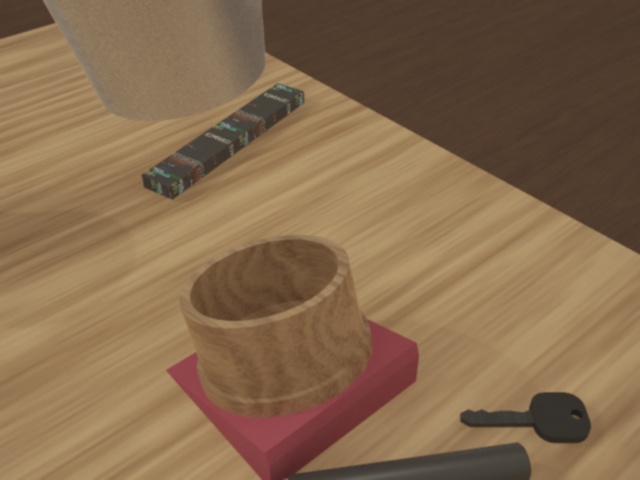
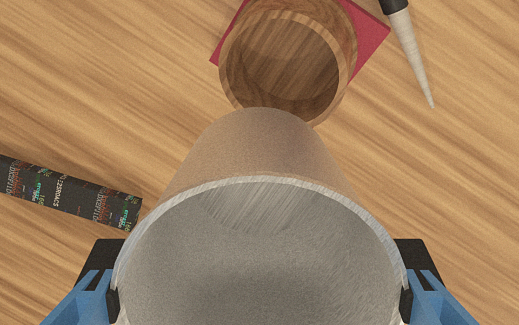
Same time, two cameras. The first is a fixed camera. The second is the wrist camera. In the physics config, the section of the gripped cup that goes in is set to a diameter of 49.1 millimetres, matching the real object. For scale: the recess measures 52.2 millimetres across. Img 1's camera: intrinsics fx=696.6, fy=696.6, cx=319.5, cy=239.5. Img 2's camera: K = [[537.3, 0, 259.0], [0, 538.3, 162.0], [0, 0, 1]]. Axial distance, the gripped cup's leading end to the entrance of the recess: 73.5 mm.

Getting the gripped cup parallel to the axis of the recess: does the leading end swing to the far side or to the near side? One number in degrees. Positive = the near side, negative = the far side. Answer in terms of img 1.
15.4
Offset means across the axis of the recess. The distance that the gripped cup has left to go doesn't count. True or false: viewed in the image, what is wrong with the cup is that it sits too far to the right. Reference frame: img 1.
False
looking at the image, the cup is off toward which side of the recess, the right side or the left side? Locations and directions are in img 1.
the left side
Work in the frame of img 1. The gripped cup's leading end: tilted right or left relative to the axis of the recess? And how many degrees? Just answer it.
0.0°
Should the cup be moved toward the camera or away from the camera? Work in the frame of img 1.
away from the camera
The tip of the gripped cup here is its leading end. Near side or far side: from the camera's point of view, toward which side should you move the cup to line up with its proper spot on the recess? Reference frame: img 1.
Far side
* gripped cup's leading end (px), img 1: (182, 73)
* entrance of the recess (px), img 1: (263, 276)
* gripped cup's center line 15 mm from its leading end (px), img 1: (167, 25)
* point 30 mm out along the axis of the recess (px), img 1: (241, 197)
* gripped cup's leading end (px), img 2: (259, 174)
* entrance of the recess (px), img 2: (281, 75)
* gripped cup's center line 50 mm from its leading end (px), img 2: (259, 261)
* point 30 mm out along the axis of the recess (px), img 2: (267, 105)
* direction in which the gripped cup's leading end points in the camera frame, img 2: [0.00, -0.43, 0.90]
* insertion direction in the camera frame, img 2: [0.22, -0.54, 0.81]
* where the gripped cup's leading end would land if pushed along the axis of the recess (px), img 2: (295, 83)
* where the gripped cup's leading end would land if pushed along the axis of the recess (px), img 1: (246, 287)
